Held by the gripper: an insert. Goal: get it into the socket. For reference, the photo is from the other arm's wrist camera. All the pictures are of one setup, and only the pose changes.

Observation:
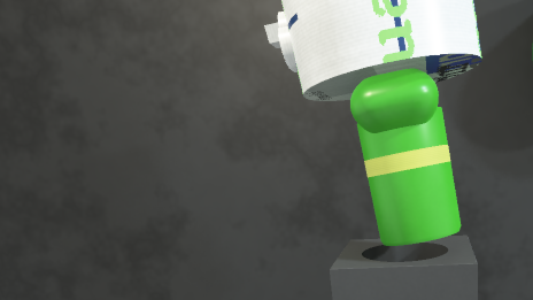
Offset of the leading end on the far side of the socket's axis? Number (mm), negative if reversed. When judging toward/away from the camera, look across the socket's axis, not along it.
-5
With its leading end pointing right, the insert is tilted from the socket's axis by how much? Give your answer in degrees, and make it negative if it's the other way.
8.0

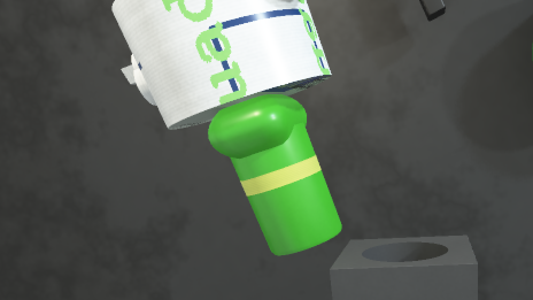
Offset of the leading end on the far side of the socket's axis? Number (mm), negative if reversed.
9
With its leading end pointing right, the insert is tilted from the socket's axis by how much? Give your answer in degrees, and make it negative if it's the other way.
15.1

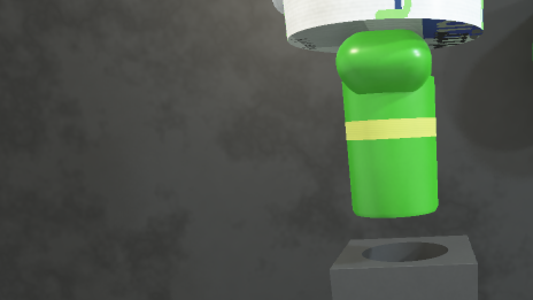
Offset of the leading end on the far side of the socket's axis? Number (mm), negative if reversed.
-8
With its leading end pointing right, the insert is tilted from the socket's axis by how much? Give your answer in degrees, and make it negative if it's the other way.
0.0

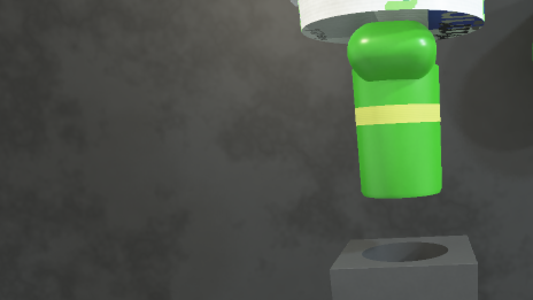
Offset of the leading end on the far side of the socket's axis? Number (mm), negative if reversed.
0
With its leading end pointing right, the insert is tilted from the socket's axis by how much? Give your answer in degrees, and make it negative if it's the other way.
0.0

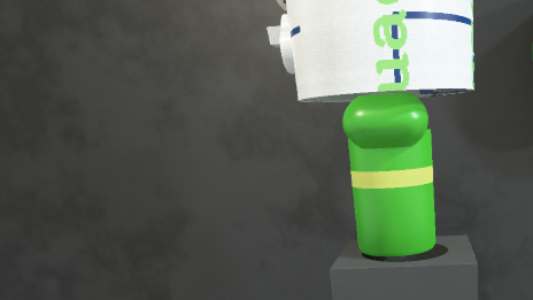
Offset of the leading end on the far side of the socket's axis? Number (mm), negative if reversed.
1
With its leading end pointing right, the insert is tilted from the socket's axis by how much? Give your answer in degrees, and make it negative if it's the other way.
0.7

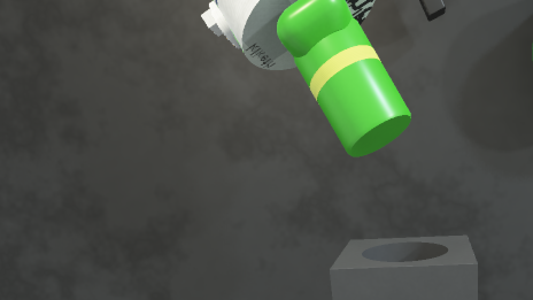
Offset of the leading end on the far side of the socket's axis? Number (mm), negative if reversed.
15
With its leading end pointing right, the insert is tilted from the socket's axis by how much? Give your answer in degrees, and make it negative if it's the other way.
26.9

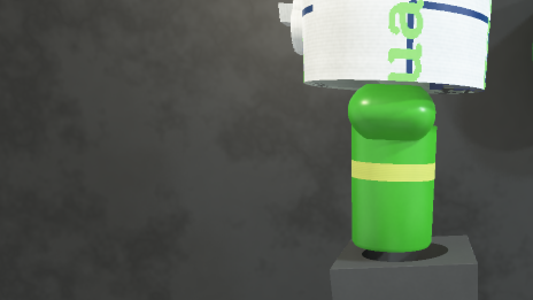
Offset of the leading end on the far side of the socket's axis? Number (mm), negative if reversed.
-2
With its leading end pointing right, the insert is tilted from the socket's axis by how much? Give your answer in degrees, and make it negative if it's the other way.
-4.8

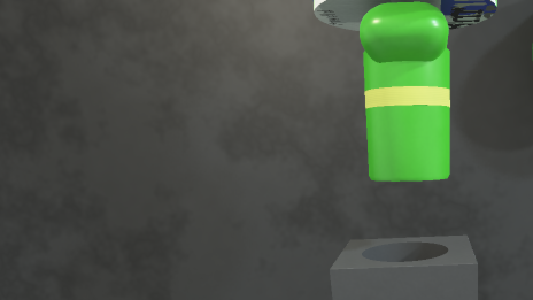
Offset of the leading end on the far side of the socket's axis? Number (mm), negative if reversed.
0
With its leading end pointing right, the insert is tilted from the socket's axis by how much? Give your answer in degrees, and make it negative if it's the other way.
-1.4
